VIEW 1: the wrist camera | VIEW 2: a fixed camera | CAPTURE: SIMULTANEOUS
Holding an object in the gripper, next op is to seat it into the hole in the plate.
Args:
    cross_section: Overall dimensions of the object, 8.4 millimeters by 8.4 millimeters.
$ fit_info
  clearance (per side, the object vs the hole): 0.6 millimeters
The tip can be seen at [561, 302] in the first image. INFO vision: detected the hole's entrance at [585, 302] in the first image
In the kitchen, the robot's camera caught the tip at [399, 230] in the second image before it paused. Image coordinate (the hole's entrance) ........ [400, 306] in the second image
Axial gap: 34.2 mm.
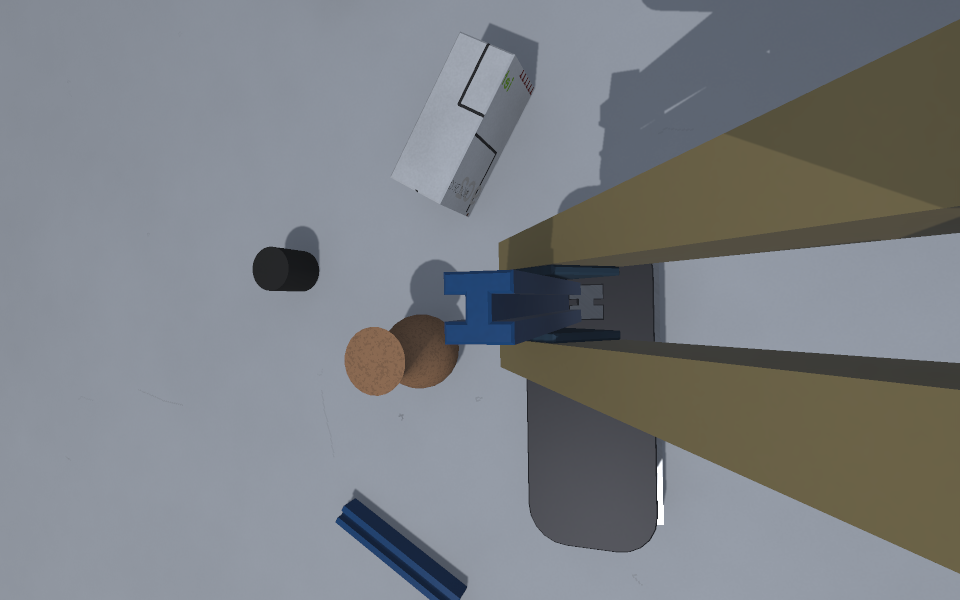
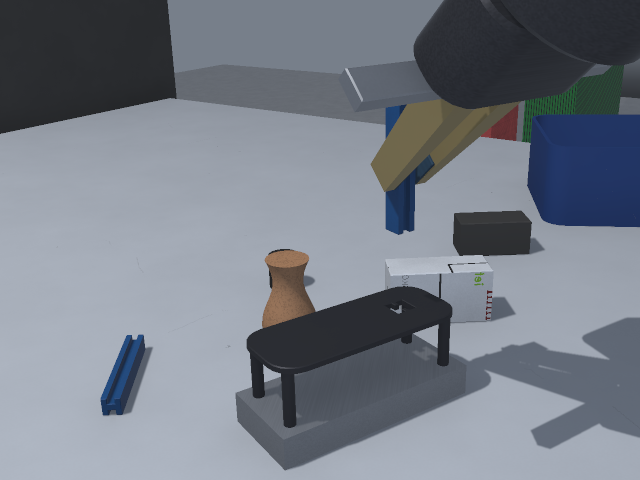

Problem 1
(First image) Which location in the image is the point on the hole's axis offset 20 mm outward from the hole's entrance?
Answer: [575, 302]
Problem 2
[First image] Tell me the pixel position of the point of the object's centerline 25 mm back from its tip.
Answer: [537, 304]
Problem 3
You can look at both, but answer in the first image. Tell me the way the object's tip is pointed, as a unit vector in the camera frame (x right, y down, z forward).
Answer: [0.32, -0.01, 0.95]
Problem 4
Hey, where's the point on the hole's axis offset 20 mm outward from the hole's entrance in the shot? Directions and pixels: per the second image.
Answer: [400, 262]
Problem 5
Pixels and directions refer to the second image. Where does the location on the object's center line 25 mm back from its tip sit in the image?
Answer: [400, 171]
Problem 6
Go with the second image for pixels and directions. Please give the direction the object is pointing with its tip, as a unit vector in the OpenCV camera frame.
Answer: [0.03, 0.93, 0.36]
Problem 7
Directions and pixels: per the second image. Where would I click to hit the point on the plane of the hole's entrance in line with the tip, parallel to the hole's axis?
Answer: [399, 305]
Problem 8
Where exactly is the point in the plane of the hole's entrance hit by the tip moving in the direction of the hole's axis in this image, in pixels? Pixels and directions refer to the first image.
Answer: [582, 302]
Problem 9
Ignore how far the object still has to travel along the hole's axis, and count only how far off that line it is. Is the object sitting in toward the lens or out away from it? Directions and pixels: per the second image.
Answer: out
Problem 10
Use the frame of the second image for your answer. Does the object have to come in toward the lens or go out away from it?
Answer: in
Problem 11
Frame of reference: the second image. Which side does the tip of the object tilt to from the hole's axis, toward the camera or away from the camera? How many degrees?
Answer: 0 degrees
